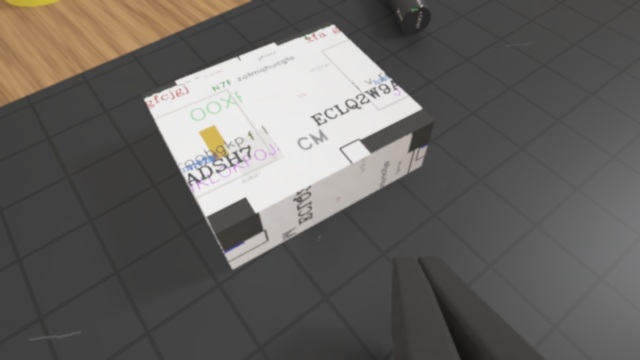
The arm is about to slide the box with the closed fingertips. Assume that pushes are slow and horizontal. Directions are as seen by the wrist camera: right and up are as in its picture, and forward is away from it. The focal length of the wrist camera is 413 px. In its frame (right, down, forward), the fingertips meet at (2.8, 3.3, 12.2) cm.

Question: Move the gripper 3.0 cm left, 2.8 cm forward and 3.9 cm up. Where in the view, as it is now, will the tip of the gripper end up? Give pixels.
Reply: (315, 163)

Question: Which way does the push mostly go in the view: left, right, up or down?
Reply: up

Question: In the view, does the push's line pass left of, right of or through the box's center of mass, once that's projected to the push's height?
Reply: Through it

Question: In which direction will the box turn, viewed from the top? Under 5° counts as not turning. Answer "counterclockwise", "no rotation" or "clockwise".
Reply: no rotation

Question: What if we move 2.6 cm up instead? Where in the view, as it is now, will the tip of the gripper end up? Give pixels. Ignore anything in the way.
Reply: (415, 204)

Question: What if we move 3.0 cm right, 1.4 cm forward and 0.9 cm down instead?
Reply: (498, 306)

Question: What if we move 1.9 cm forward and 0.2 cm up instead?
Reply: (402, 269)
